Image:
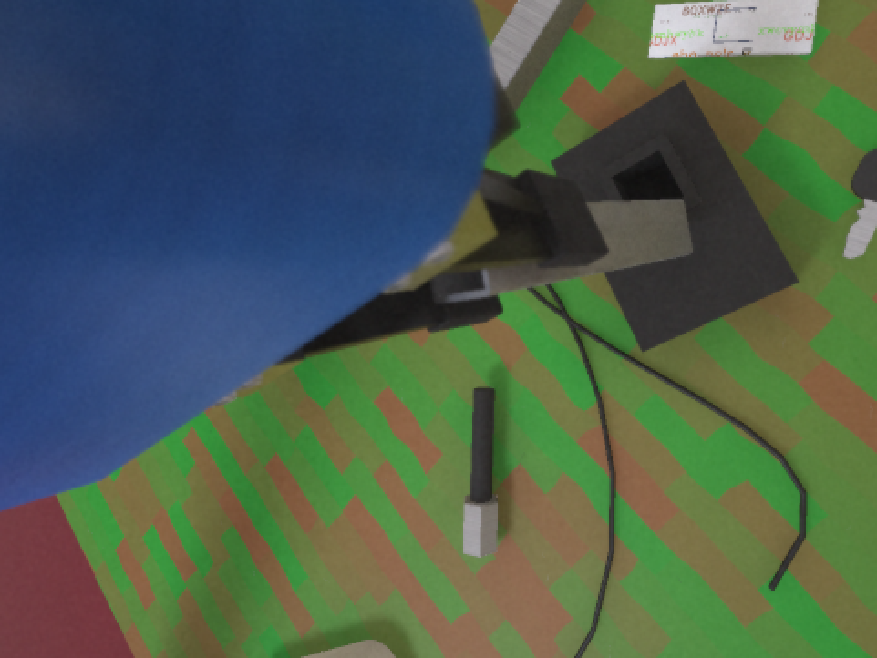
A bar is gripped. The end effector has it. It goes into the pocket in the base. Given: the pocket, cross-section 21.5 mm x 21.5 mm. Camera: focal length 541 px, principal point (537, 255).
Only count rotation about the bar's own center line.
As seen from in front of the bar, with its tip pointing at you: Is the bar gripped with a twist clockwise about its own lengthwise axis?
No
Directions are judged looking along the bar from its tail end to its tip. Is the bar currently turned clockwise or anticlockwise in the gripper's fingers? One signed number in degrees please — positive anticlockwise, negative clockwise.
-18
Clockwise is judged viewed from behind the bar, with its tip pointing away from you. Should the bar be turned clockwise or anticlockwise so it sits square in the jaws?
Anticlockwise
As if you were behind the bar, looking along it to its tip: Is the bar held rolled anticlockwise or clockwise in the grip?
Clockwise
